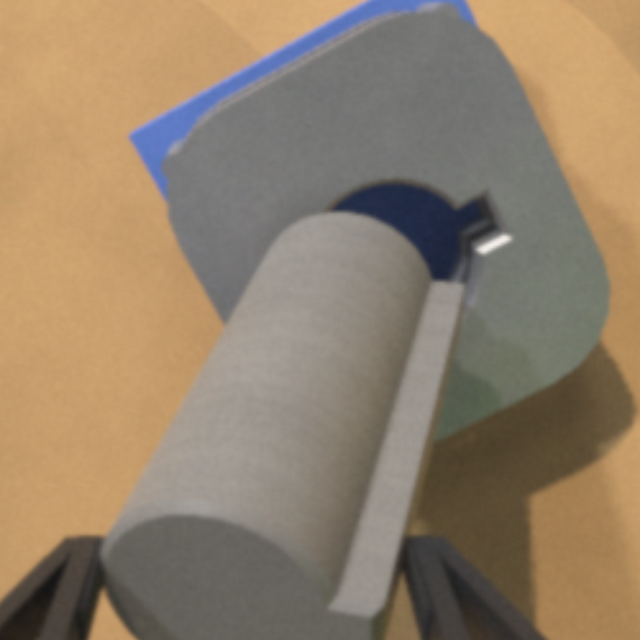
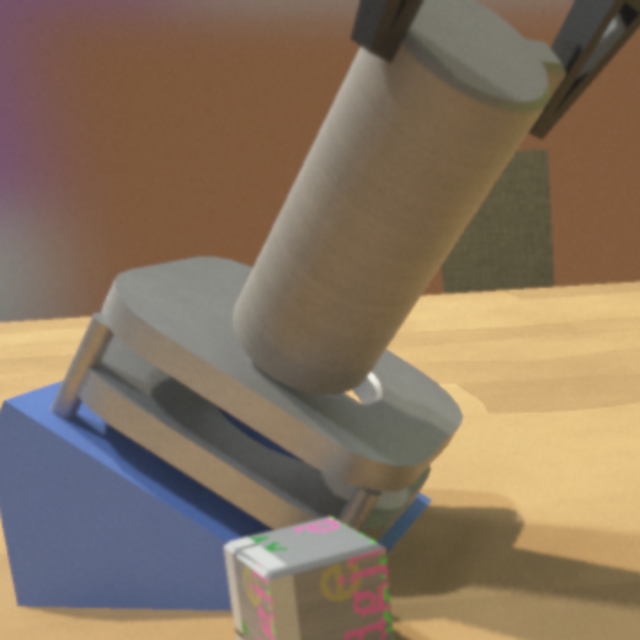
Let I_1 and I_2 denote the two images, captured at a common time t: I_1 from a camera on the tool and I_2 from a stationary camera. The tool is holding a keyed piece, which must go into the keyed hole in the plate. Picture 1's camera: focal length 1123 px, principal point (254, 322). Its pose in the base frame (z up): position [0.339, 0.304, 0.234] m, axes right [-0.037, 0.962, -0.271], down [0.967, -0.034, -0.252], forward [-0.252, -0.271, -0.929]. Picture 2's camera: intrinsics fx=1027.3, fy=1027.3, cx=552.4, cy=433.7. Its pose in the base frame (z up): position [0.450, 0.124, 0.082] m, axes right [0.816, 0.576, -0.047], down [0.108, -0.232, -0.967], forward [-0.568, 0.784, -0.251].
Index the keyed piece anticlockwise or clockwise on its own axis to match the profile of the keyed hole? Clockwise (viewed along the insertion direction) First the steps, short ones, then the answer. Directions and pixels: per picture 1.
Across its leading end, its midline runs from (256, 278) to (442, 298)
Matched to the keyed hole, that would run from (269, 317) to (432, 256)
So it's rolled about 29° clockwise
Final answer: Anticlockwise

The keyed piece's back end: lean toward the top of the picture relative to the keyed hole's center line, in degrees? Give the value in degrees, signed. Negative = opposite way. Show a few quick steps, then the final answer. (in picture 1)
Leading end at (347, 288)
50 mm back along its center line: (271, 468)
If it were straight, that would be at (378, 381)
The difference has a component of 98.1 px toward the bottom of the picture
At about 7.0 px/mm, that's 98.1 / 7.0 = 14.0 mm
Its back end leans asin(14.0 / 50) = 16° that way, so its leading end points toward the top of the picture
Final answer: -16

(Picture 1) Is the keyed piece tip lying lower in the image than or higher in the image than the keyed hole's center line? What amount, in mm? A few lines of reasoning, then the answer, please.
Leading end at (347, 288), keyed hole at (392, 269)
Gap along the axis ≈ 5.6 mm
Pushed straight in, it lands at (345, 280)
Its miss has a component of 11.0 px toward the bottom of the picture
Scale that way ≈ 5.47 px/mm
Offset = 11.0 / 5.47 = 2.0 mm
Final answer: Lower, 2.0 mm

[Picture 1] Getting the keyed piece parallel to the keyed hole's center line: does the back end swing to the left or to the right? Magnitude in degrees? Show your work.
Leading end at (347, 288)
50 mm back along its center line: (271, 468)
If it were straight, that would be at (378, 381)
The difference has a component of 102.7 px to the left
At about 7.46 px/mm, that's 102.7 / 7.46 = 13.8 mm
Its back end leans asin(13.8 / 50) = 16° that way, so its leading end points to the right
Final answer: Right, 16°
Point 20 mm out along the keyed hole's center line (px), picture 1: (406, 297)
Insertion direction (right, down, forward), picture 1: [0.00, -0.27, 0.96]
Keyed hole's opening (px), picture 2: (315, 360)
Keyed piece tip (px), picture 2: (303, 340)
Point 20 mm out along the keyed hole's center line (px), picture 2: (357, 283)
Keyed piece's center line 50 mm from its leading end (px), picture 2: (405, 161)
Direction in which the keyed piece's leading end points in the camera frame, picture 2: [-0.52, 0.58, 0.63]
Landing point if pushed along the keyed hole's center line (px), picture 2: (291, 362)

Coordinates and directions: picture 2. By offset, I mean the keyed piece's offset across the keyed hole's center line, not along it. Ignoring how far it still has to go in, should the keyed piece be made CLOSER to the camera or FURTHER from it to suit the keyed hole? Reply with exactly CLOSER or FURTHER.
FURTHER

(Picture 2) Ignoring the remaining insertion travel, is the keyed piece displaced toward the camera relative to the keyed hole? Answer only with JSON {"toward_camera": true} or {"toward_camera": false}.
{"toward_camera": true}

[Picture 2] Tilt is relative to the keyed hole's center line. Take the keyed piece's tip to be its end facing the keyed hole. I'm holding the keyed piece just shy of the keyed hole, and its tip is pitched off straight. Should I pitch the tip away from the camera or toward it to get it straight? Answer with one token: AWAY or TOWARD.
TOWARD

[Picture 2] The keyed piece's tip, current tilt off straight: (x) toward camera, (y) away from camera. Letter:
y
